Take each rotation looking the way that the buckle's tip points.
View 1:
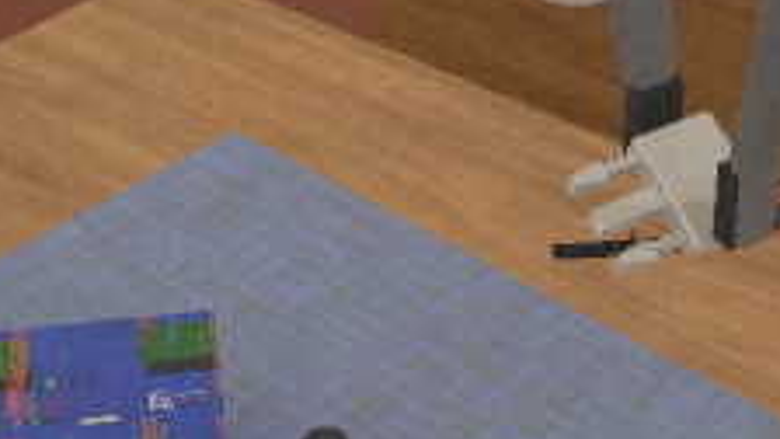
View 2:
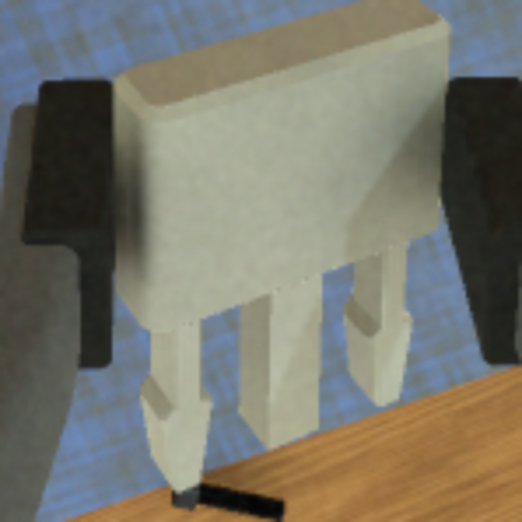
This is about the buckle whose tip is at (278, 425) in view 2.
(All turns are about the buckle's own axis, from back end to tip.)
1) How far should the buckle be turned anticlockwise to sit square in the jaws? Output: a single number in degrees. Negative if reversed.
-27
